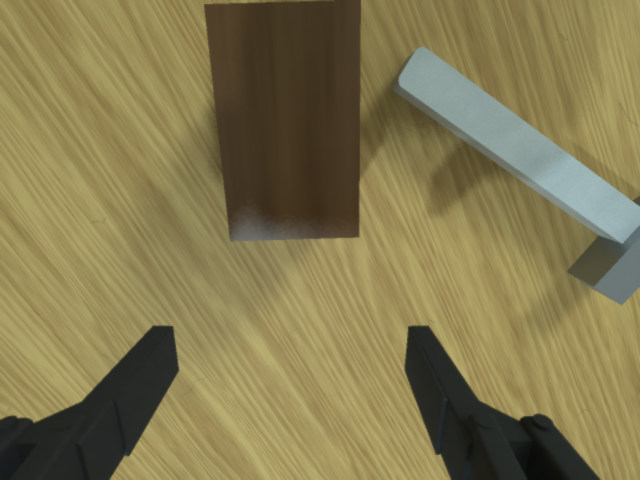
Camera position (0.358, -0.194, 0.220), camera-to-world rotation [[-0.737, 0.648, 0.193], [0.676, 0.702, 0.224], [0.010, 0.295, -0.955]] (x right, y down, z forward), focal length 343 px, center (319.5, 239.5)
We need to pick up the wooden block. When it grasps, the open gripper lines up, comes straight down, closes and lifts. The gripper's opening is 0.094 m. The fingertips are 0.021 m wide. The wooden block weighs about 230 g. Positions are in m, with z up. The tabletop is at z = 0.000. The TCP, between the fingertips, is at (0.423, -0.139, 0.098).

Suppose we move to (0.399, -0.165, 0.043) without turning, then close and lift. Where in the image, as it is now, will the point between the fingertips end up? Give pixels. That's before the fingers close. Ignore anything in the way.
(296, 229)

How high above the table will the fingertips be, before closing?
0.043 m

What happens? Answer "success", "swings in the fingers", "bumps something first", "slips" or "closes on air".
success

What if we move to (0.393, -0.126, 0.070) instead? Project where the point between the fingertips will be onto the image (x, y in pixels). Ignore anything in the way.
(359, 295)

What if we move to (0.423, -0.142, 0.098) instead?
(287, 344)
